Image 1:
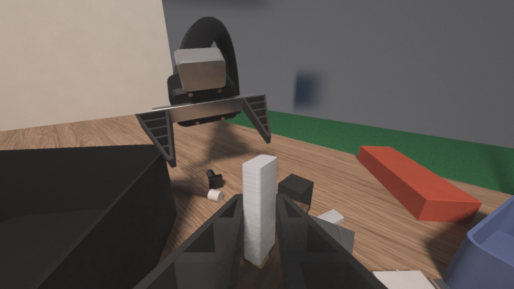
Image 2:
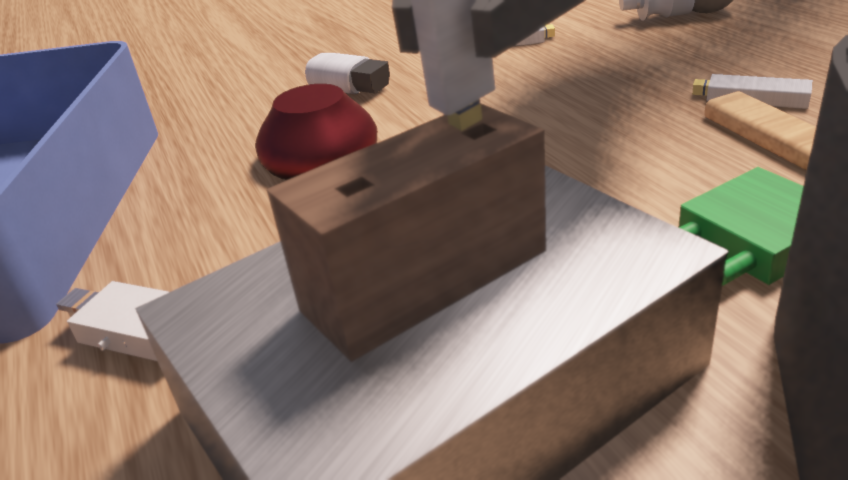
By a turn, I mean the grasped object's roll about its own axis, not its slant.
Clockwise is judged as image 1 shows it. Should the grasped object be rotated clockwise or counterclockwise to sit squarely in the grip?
Counterclockwise
